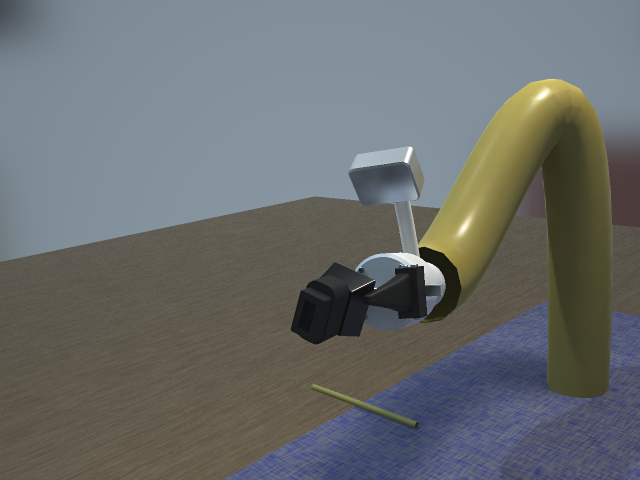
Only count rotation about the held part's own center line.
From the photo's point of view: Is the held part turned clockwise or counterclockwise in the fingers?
clockwise

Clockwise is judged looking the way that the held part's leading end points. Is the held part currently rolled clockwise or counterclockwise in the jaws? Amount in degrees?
counterclockwise, 25°

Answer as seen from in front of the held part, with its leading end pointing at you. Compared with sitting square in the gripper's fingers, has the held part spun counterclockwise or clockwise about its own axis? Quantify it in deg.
clockwise, 25°
